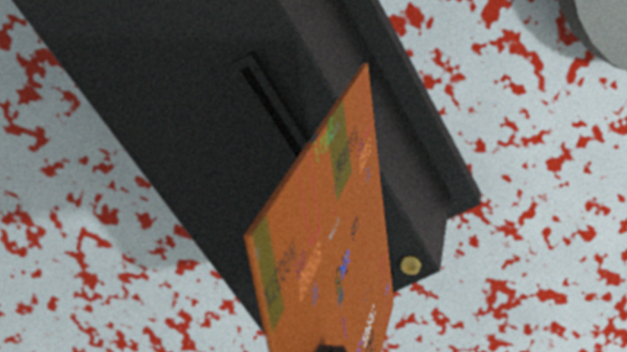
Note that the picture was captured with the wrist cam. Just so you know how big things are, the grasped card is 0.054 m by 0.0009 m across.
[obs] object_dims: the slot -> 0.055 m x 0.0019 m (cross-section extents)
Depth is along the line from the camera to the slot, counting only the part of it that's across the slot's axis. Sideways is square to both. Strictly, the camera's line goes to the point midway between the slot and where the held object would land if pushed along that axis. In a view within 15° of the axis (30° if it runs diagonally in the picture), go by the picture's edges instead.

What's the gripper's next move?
Twist the grasped card 25° counterclockwise, as seen from its rear end. Shift the grasped card 13.9 mm left and 10.9 mm away from the camera. Then push it straight in.
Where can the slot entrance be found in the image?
[314, 180]
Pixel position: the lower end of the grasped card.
[379, 193]
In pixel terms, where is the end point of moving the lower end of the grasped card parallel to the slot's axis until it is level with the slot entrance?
[388, 168]
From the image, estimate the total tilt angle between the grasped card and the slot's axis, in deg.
1°
